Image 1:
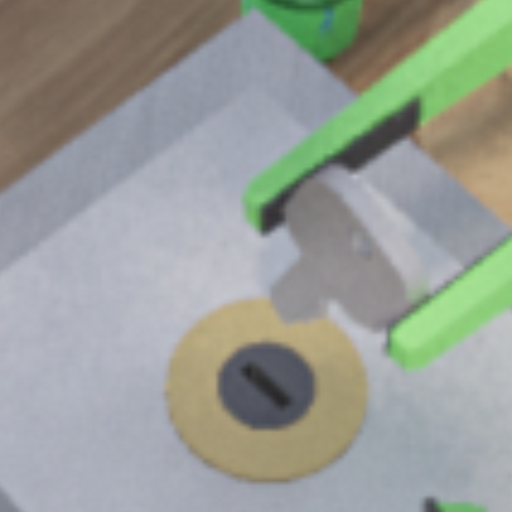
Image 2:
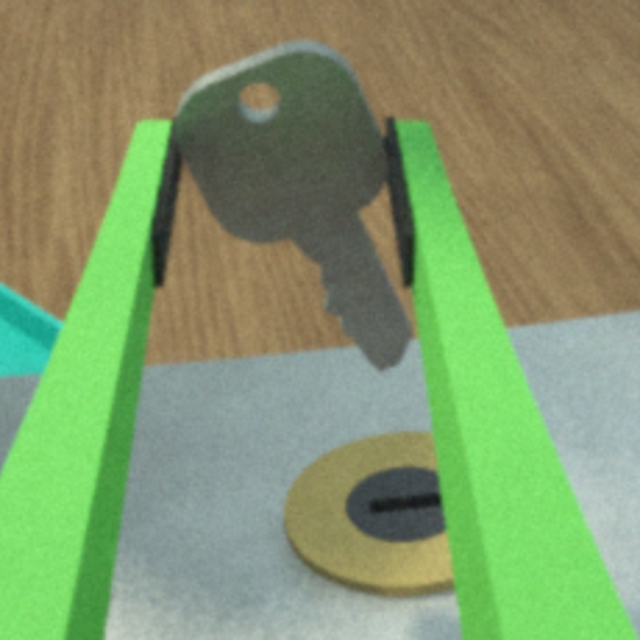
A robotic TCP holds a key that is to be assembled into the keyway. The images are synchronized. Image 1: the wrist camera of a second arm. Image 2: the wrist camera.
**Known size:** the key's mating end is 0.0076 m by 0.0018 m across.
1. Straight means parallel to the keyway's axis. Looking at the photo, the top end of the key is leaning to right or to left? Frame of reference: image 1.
right

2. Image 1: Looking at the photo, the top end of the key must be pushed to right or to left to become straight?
left

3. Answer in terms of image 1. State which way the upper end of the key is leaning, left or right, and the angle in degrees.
Right, 14 degrees

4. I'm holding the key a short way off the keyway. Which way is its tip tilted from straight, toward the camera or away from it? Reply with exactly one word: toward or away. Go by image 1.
away

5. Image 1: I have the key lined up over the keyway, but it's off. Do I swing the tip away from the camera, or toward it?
Toward the camera.

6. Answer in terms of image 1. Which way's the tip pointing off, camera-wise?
Away from the camera.

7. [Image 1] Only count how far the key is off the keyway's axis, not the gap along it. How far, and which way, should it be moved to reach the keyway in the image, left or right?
1.4 mm left

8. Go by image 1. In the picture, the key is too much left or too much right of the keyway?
Too much right
